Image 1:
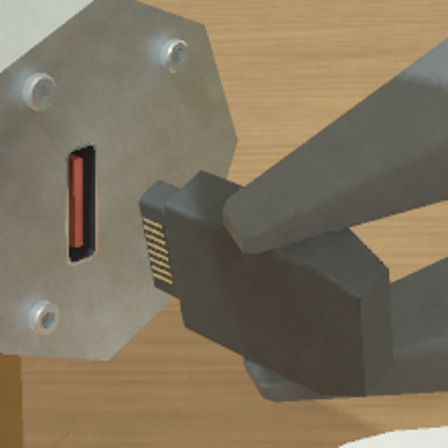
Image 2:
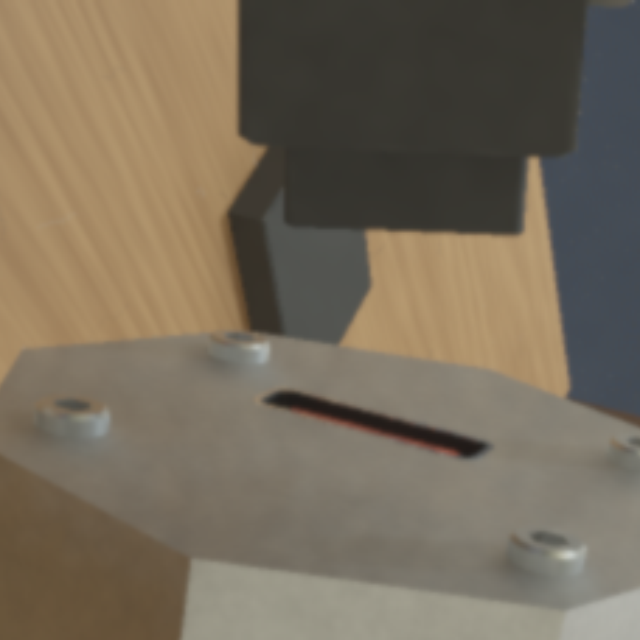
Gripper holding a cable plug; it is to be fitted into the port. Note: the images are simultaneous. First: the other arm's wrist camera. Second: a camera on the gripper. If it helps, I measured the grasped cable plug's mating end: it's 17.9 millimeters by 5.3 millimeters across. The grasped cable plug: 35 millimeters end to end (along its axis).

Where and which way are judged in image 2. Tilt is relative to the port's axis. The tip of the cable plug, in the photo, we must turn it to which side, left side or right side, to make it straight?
left

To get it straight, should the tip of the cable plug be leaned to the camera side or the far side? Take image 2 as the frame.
Lean it 3.3° to the camera side.
